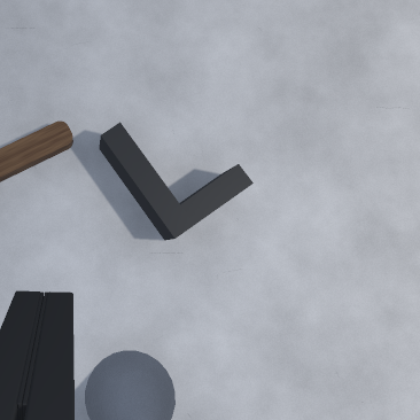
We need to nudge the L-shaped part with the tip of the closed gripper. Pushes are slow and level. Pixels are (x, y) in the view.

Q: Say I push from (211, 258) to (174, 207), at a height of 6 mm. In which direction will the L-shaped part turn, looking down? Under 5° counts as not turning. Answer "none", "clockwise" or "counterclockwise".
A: none
